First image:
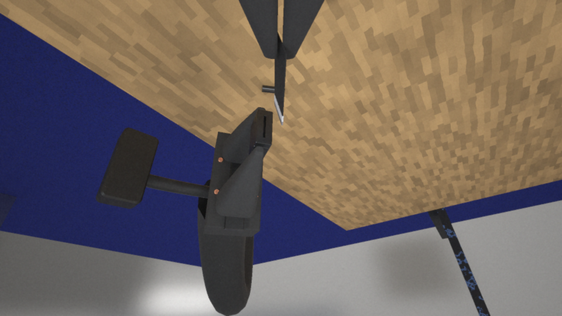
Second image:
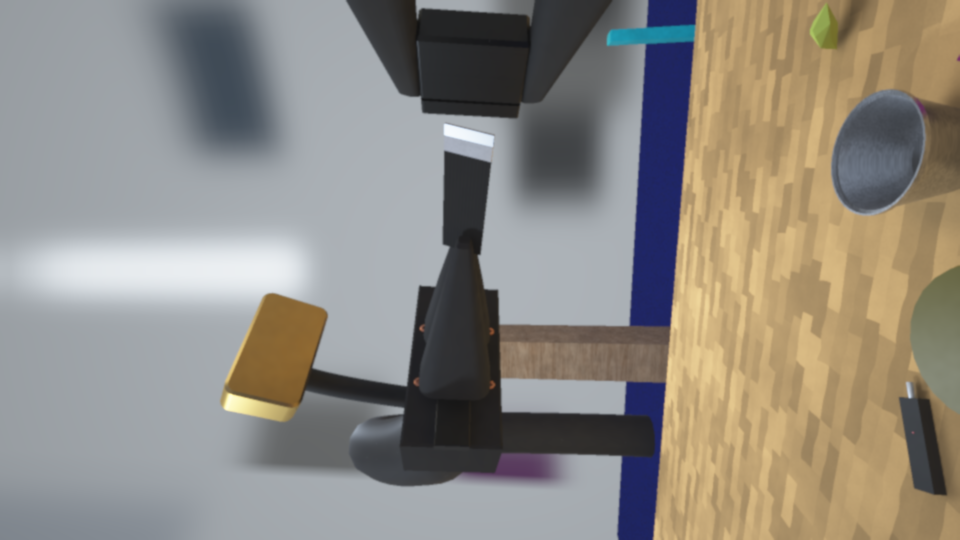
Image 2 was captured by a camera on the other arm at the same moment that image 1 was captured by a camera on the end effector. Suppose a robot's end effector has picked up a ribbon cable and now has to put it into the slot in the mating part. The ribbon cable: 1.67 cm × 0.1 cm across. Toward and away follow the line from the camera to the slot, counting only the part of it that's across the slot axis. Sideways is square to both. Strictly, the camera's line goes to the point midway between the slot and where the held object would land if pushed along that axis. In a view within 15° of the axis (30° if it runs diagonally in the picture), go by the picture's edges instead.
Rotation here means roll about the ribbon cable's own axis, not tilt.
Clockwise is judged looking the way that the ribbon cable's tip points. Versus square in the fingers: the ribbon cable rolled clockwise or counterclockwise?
Counterclockwise

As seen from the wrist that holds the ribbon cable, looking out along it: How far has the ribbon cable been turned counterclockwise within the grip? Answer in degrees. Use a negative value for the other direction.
17

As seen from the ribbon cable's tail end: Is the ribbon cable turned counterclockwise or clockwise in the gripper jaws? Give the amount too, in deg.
17° counterclockwise

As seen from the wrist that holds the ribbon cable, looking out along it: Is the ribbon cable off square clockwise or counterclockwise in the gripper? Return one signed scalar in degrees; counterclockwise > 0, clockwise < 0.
17
